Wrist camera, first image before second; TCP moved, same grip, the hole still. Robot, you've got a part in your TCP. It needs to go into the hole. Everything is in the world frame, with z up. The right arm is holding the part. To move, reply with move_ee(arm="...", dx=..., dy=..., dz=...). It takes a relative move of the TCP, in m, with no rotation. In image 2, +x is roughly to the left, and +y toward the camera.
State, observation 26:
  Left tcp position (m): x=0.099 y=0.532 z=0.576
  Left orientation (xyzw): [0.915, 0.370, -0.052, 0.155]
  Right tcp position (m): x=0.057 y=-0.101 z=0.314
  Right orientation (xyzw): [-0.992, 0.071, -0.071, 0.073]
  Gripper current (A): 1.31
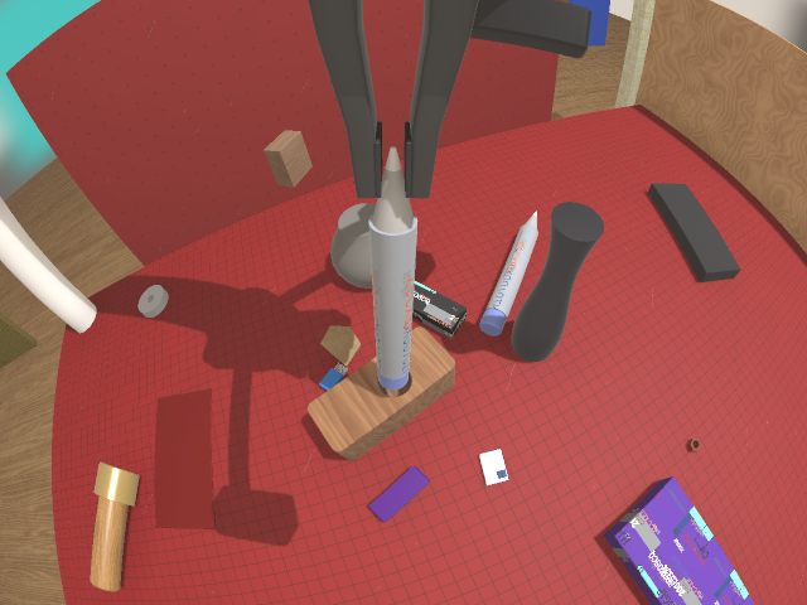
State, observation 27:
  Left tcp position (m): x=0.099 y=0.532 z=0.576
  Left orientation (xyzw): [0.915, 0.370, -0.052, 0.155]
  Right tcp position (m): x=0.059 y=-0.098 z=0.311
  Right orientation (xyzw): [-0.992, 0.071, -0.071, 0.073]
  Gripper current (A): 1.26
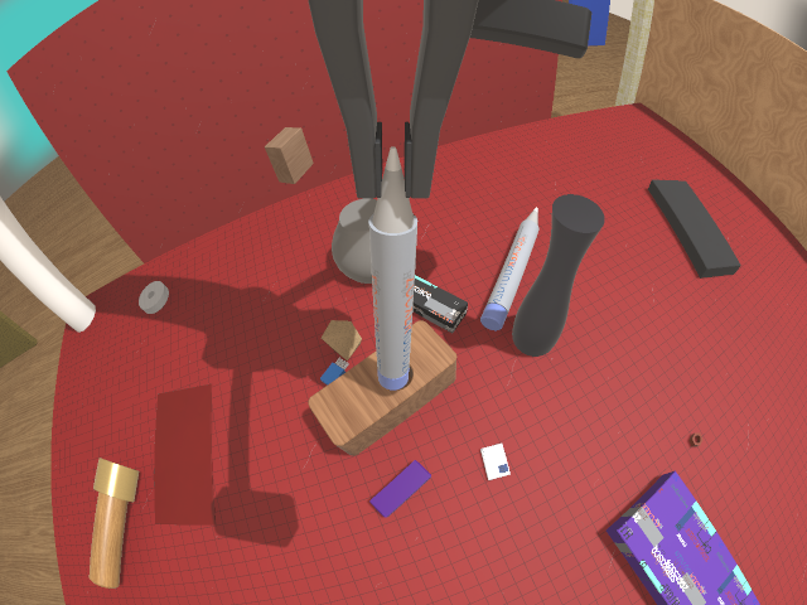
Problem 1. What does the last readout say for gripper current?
1.26 A
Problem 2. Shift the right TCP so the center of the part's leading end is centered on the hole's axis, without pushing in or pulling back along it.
move_ee(arm="right", dx=-0.001, dy=-0.006, dz=0.000)
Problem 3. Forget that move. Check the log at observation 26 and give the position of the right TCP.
x=0.057 y=-0.101 z=0.314
